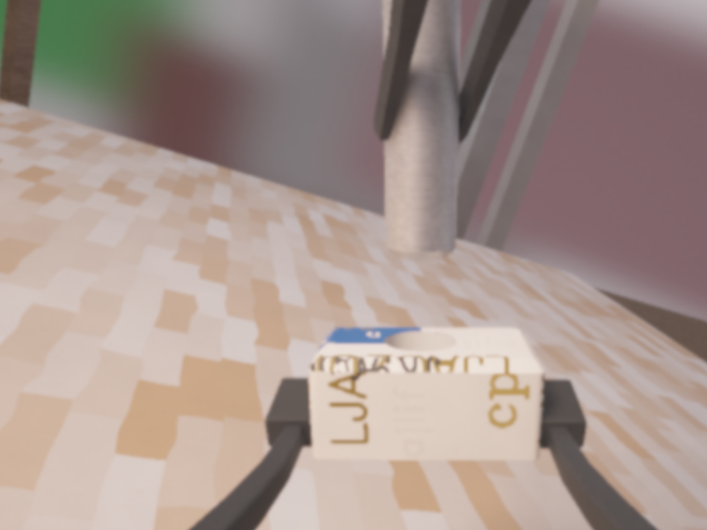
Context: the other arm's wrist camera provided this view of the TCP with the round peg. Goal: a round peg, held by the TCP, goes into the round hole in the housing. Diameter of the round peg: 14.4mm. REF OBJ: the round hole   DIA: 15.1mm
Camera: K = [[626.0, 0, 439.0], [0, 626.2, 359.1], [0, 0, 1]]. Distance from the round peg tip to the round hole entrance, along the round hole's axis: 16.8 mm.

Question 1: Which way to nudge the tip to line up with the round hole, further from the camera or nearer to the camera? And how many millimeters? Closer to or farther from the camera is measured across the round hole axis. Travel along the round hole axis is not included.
nearer, 4.7 mm
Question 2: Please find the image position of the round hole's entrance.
(420, 340)
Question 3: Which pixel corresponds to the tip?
(420, 256)
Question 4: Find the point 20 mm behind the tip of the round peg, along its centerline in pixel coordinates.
(421, 155)
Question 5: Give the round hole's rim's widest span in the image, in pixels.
72 px
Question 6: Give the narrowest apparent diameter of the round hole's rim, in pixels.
20 px
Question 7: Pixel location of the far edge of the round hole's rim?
(420, 331)
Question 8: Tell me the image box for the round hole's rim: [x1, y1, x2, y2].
[384, 331, 456, 351]
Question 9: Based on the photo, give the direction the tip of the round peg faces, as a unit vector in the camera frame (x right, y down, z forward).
[-0.01, 0.95, 0.31]
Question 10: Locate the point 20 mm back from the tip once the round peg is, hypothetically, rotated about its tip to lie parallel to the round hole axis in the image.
(421, 155)
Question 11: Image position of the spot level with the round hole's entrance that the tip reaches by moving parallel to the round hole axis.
(420, 334)
